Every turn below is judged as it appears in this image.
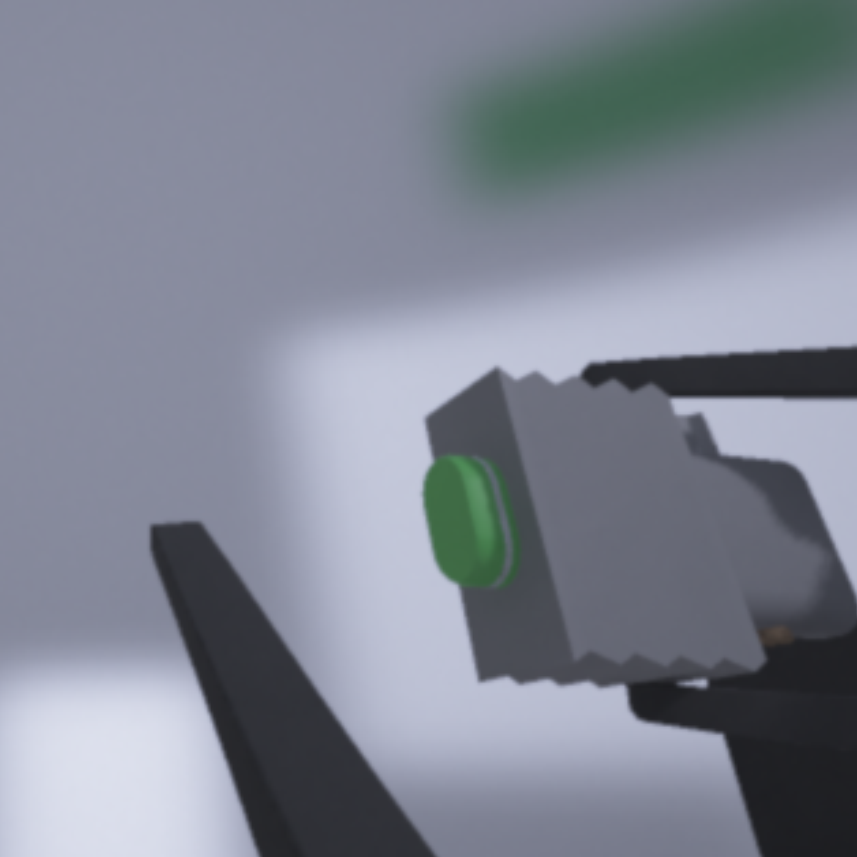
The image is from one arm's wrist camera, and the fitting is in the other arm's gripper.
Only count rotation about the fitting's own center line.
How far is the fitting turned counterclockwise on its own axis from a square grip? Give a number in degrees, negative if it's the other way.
11.7

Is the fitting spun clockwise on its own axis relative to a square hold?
no
